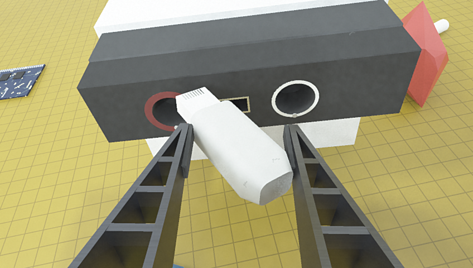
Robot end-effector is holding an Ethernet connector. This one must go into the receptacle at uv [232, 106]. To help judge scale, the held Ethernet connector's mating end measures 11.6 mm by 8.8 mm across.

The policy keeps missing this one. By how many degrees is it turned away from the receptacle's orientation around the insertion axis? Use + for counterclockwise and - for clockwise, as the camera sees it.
-9°
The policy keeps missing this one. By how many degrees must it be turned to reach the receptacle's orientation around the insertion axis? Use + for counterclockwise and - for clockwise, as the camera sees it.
9°
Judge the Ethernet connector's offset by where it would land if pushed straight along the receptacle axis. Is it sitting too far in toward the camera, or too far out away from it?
Too far in toward the camera
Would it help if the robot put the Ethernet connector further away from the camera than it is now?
Yes
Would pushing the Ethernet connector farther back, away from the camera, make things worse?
No
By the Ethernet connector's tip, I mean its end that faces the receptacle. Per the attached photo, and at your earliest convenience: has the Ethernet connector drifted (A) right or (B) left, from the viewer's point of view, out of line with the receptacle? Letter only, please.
B
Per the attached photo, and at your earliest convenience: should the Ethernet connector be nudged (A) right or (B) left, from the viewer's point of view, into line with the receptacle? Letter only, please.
A
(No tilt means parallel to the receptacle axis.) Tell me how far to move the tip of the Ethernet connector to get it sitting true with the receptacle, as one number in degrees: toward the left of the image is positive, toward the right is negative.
-31°
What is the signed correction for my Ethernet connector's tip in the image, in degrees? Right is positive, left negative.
31°
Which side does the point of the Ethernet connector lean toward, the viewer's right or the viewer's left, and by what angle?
The viewer's left, 31°
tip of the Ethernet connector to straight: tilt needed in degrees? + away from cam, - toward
-6°
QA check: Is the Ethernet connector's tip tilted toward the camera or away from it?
The tip is tilted 6° away from the camera.
